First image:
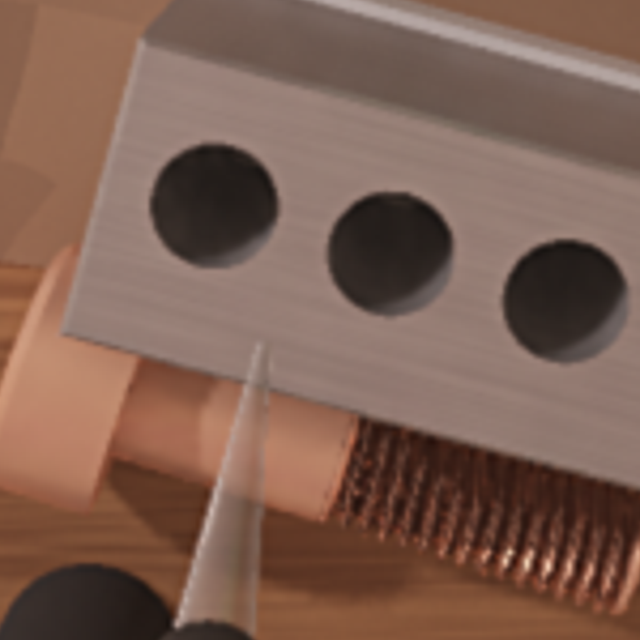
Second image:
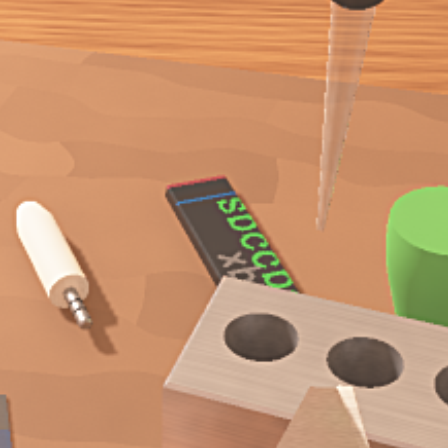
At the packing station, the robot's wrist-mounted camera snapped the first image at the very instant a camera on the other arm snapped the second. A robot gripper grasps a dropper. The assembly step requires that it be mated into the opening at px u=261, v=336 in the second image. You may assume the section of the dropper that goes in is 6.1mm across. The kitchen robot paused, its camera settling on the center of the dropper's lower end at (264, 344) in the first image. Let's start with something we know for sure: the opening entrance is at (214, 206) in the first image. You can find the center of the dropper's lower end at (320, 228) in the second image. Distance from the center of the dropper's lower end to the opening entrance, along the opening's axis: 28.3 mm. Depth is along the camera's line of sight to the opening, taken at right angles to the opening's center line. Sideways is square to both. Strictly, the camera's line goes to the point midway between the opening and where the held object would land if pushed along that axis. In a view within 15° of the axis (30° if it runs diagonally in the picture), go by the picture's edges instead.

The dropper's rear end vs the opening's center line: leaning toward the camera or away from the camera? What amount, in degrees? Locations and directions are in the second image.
11° toward

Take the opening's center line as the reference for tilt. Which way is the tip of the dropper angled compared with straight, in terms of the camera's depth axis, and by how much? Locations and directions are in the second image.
Away from the camera, 11°

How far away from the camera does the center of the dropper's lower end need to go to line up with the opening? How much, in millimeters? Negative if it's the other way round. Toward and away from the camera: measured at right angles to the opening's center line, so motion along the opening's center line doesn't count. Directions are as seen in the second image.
5

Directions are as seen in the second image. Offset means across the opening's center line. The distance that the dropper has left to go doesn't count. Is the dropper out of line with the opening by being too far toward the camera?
Yes

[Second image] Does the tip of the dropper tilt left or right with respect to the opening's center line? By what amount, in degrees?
1° left
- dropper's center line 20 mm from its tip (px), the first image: (243, 466)
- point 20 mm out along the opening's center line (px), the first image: (187, 260)
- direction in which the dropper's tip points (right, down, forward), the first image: [-0.04, -0.27, 0.96]
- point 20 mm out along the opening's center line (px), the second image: (267, 246)
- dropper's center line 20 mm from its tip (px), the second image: (334, 135)
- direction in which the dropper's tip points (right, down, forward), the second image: [0.00, 0.60, 0.80]
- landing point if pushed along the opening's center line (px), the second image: (306, 359)
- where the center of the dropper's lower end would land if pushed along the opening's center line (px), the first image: (293, 257)

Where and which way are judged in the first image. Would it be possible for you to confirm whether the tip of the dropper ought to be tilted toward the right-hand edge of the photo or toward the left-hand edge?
It ought to be tilted toward the right-hand edge.

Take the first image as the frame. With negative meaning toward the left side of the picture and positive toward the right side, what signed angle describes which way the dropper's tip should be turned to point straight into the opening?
+5°
